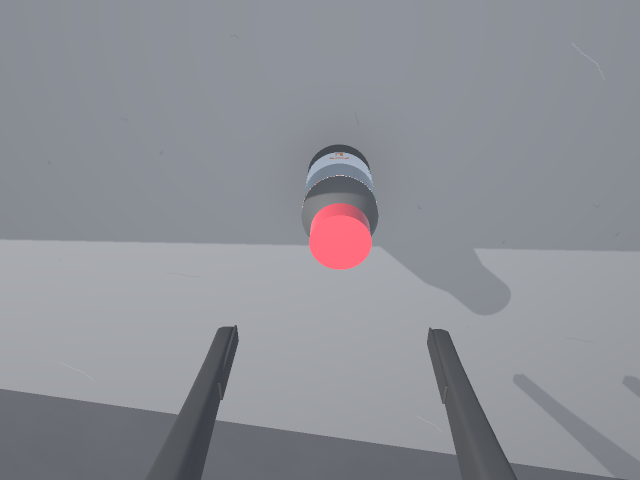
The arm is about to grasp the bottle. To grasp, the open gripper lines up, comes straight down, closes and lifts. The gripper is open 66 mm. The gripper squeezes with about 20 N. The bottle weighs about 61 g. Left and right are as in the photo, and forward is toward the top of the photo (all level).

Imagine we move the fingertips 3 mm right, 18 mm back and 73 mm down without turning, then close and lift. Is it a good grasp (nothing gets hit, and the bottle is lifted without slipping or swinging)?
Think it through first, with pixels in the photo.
Open fingertips: (274, 264) and (404, 265)
Their height above the table: 68 mm
Way in: clear.
Between the pads: nothing. They close 4 mm to the side of it.
Answer: No.
